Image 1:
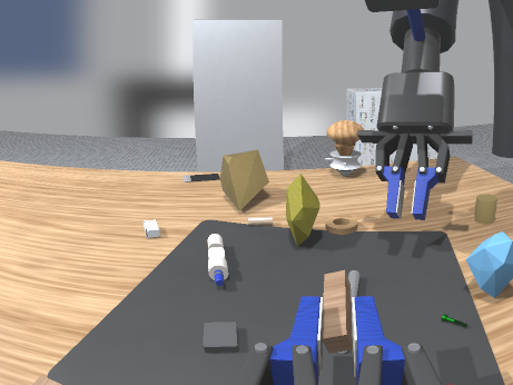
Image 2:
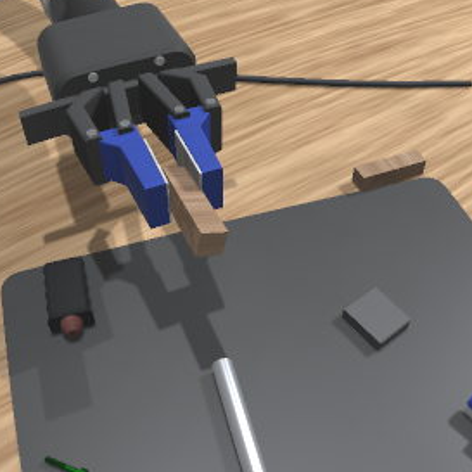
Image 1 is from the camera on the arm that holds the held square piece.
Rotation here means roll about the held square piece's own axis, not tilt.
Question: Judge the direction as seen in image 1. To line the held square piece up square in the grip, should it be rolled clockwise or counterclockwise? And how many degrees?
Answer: 17° clockwise
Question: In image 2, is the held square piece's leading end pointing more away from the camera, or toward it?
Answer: toward
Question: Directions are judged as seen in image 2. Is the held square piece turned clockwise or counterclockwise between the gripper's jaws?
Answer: clockwise
